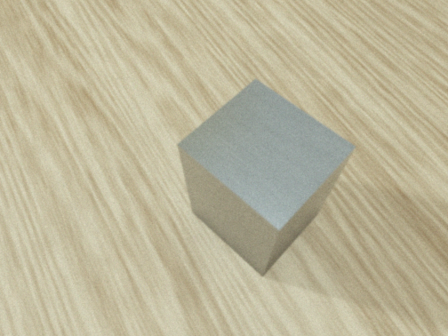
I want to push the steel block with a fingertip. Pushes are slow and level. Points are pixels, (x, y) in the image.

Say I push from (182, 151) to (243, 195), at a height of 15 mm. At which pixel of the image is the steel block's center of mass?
(259, 185)

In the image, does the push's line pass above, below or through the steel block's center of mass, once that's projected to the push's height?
Through it

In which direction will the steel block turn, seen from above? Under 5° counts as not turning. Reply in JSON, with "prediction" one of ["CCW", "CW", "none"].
{"prediction": "none"}
